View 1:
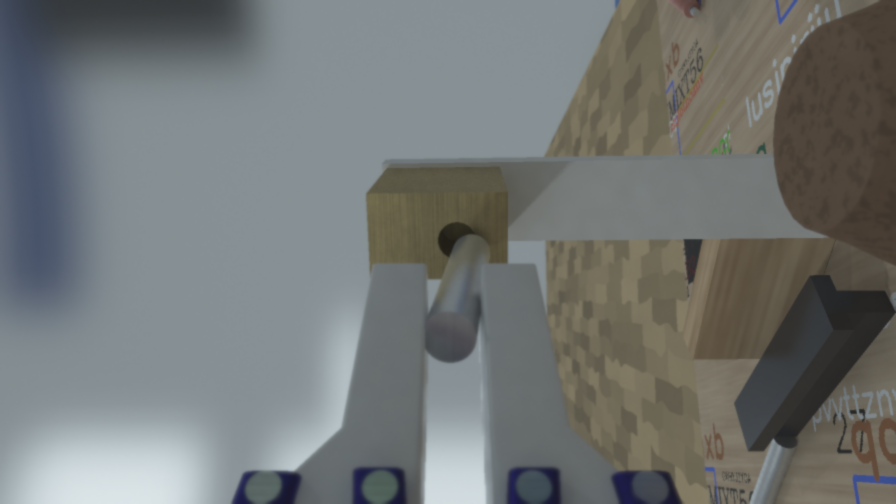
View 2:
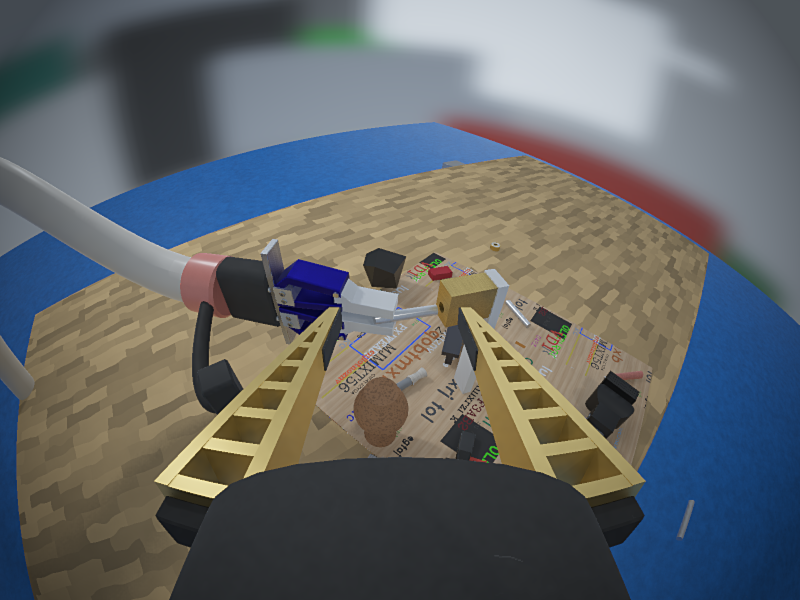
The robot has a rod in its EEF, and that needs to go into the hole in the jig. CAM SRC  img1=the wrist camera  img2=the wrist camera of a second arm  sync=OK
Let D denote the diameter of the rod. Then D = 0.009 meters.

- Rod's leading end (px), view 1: [471, 252]
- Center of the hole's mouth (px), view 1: [456, 240]
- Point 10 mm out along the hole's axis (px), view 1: [456, 251]
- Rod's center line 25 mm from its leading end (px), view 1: [463, 283]
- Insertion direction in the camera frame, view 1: [0.03, -0.26, 0.97]
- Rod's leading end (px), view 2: [435, 309]
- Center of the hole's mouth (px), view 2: [441, 307]
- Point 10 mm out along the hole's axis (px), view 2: [430, 309]
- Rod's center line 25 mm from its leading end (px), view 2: [408, 313]
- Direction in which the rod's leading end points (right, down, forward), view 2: [0.93, -0.12, 0.33]
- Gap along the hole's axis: 3.9 mm
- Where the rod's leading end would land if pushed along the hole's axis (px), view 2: [439, 309]
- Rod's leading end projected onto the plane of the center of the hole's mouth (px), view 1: [471, 248]
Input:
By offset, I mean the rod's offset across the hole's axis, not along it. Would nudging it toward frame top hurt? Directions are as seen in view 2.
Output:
No
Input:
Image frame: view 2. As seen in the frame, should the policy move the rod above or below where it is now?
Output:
Above
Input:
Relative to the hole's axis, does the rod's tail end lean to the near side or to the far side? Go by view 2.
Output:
Near side
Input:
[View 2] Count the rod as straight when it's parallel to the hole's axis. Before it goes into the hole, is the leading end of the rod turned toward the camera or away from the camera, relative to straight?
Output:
away
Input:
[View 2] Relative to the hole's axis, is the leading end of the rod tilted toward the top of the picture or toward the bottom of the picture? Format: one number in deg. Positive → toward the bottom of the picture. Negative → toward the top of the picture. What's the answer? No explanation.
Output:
3
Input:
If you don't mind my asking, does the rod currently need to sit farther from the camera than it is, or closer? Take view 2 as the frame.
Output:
closer
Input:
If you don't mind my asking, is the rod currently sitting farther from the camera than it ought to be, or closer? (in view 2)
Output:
farther
